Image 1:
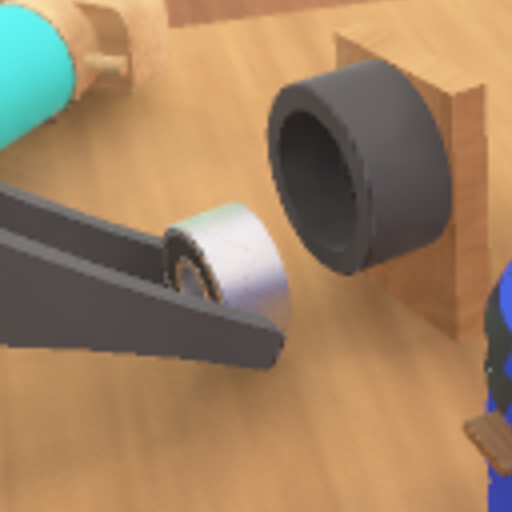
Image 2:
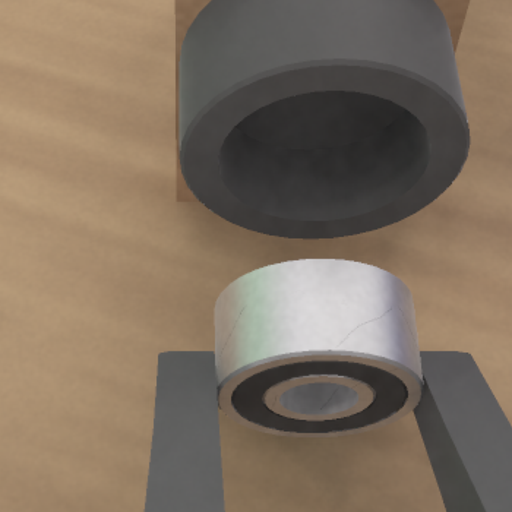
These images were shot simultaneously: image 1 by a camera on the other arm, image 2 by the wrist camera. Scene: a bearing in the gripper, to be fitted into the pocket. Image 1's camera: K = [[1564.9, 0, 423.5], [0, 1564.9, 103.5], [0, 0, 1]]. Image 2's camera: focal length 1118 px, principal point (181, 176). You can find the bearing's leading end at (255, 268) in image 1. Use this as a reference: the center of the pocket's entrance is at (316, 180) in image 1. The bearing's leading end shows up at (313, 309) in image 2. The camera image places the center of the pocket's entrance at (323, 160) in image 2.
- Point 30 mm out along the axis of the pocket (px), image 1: (120, 248)
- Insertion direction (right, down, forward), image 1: [0.81, -0.27, 0.52]
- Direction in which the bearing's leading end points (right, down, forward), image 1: [0.82, -0.30, 0.49]
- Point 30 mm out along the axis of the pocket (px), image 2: (352, 451)
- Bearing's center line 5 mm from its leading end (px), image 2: (316, 355)
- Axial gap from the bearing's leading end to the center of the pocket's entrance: 10 mm
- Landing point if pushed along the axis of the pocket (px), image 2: (306, 223)
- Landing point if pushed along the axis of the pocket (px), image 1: (318, 245)
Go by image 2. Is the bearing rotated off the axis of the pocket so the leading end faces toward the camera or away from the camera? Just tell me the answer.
Toward
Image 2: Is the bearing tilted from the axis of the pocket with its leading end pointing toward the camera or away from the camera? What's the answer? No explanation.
Toward
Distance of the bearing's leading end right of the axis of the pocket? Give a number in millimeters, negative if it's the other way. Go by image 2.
-2
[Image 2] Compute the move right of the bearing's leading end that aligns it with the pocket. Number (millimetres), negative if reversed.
2
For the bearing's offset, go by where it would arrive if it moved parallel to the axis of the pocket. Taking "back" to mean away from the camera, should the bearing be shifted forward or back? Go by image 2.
forward
